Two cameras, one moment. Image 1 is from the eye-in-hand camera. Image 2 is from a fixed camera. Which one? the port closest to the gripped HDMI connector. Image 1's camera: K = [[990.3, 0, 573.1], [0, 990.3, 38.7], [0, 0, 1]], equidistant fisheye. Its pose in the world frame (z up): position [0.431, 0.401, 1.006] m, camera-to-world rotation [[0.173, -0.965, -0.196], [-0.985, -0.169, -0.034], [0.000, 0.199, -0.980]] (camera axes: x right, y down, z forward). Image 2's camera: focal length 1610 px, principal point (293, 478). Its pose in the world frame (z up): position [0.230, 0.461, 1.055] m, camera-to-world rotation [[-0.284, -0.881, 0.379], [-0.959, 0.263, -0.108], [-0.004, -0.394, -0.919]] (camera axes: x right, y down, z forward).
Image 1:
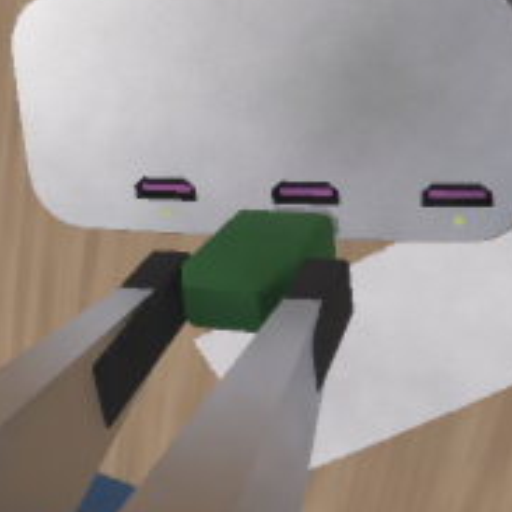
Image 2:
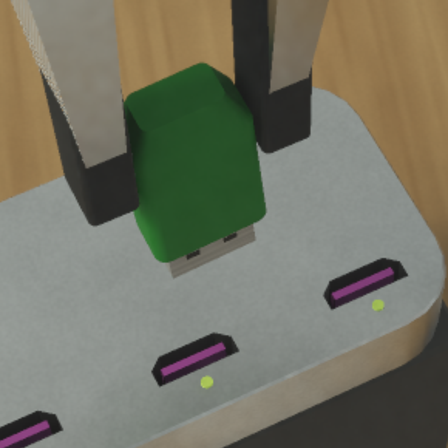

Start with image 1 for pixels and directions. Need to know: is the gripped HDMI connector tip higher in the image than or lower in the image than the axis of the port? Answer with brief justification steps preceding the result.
Tip at (302, 218), port at (305, 193)
Gap along the axis ≈ 23.5 mm
Pushed straight in, it lands at (331, 176)
Its miss has a component of 18.0 px toward the top of the picture
Scale that way ≈ 4.61 px/mm
Offset = 18.0 / 4.61 = 3.9 mm
=> Higher
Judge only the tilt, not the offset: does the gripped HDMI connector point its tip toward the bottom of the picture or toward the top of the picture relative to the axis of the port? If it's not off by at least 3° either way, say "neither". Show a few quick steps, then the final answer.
Tip at (302, 218)
30 mm back along its center line: (242, 286)
If it were straight, that would be at (253, 289)
The difference has a component of 2.9 px toward the top of the picture
At about 5.86 px/mm, that's 2.9 / 5.86 = 0.5 mm
Its tail end leans asin(0.5 / 30) = 1° that way, so its tip points toward the bottom of the picture
=> neither
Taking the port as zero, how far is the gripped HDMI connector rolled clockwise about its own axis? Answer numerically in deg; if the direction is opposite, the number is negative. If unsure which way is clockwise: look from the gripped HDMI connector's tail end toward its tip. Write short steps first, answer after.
Across its tip, its midline runs from (266, 216) to (339, 220)
Matched to the port, that would run from (266, 216) to (339, 220)
So it's rolled about 0°
=> 0
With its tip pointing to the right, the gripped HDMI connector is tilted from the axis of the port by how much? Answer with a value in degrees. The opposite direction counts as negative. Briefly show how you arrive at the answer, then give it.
Tip at (302, 218)
30 mm back along its center line: (242, 286)
If it were straight, that would be at (253, 289)
The difference has a component of 10.8 px to the left
At about 6.07 px/mm, that's 10.8 / 6.07 = 1.8 mm
Its tail end leans asin(1.8 / 30) = 3° that way, so its tip points to the right
=> 3
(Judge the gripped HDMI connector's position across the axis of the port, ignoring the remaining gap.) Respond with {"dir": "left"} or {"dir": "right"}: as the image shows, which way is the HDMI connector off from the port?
{"dir": "right"}
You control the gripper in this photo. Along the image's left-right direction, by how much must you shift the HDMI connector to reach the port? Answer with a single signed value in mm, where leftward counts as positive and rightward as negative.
+6.1 mm
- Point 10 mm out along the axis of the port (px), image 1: (292, 210)
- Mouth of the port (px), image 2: (192, 356)
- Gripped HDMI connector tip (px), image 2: (208, 249)
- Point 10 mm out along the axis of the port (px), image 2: (189, 327)
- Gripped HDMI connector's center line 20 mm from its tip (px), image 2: (192, 176)
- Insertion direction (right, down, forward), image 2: [0.00, 0.39, 0.92]
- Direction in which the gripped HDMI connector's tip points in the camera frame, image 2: [0.06, 0.38, 0.92]
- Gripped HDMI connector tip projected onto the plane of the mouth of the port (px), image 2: (216, 323)
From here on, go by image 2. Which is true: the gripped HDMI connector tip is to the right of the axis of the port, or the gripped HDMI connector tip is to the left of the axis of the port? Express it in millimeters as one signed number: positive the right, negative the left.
4.4
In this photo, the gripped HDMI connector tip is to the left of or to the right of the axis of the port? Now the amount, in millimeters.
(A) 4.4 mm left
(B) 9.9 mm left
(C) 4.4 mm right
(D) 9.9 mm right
C
